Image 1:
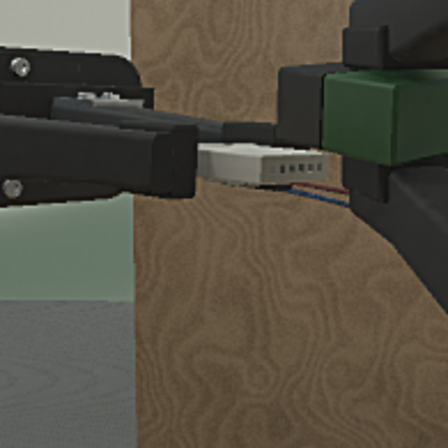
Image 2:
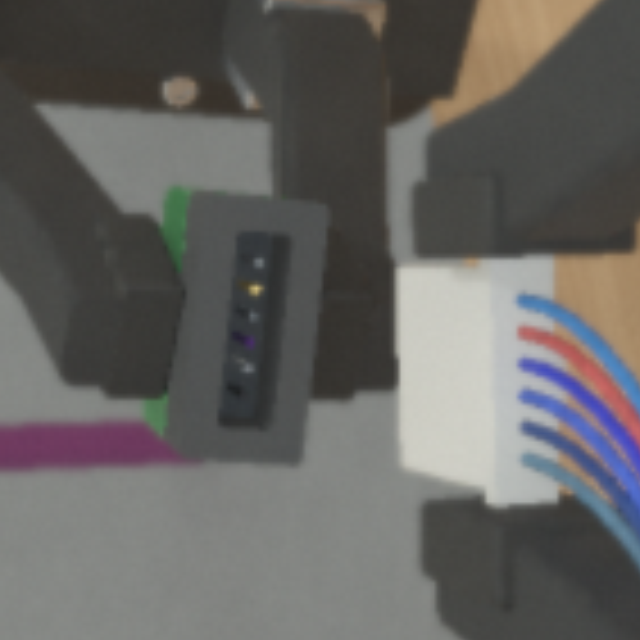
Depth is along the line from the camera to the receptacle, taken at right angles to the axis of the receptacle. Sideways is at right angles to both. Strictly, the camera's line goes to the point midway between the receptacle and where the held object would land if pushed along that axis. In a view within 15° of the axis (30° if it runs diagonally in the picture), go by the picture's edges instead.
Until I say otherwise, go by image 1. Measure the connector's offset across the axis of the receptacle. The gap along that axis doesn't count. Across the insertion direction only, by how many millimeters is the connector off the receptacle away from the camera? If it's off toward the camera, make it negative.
+4.7 mm
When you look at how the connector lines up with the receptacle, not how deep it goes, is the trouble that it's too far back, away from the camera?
Yes
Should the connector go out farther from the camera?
No
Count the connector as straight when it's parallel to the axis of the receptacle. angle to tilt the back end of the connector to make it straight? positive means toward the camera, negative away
-3°
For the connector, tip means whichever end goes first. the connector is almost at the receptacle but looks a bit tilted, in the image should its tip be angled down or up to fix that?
its tip should be angled down.
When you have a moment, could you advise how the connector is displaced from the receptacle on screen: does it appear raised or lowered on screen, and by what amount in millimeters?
Lowered, 13.0 mm
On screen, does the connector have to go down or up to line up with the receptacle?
Up
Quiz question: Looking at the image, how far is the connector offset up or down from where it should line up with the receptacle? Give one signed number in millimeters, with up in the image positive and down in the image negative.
-13.0 mm
